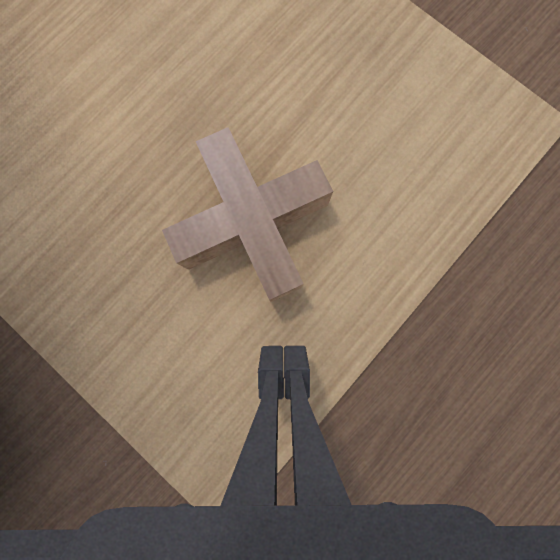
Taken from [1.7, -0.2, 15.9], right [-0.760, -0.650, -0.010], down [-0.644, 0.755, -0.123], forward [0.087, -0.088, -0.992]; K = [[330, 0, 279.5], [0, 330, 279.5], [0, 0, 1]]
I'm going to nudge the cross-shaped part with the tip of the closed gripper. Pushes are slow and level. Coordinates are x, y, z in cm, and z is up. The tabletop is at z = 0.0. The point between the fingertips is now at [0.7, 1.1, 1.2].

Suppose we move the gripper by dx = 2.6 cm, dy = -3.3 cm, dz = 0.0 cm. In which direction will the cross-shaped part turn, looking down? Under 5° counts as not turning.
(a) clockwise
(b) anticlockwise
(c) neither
b

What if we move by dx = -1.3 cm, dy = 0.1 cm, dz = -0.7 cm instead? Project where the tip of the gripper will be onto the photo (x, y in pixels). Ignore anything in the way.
[304, 378]
